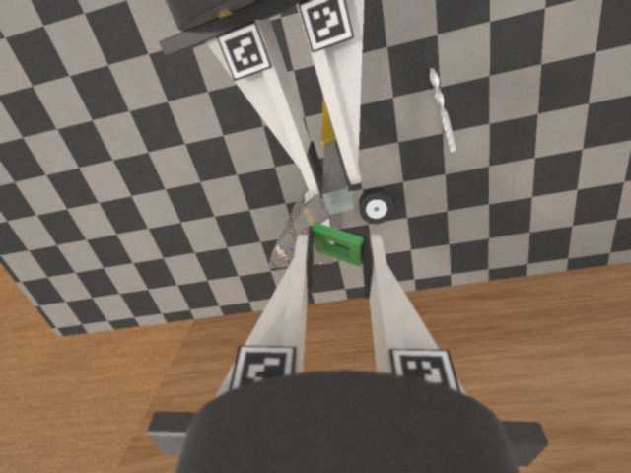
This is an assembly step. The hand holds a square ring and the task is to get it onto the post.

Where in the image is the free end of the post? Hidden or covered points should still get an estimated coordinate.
(338,201)
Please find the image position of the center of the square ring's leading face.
(339,241)
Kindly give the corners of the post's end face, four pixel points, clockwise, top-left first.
(322,194), (347,188), (353,208), (329,214)
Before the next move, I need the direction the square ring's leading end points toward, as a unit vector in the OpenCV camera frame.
[0.40, -0.84, 0.37]
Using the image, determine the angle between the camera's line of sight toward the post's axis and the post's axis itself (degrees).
34°
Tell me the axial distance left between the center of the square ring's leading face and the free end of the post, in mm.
20.5 mm
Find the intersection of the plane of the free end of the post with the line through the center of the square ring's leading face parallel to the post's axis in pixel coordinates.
(339,214)
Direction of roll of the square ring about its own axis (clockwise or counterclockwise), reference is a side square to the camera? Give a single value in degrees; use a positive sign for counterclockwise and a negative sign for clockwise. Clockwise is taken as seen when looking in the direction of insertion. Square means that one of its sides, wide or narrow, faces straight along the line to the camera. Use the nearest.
+13
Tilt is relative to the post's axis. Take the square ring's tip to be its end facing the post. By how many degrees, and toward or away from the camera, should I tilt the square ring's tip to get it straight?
25 degrees, away from the camera.
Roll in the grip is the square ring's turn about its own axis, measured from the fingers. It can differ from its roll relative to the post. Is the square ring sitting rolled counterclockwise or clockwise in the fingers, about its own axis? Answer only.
counterclockwise
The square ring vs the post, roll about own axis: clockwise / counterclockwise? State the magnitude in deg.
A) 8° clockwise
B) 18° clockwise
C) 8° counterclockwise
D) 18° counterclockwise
B
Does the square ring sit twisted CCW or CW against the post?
It sits twisted 18° CW.
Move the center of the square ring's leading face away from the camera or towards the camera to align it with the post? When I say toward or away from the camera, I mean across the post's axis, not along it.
towards
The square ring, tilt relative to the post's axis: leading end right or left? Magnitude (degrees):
right, 24°
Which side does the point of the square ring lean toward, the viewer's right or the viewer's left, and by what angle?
The viewer's right, 24°
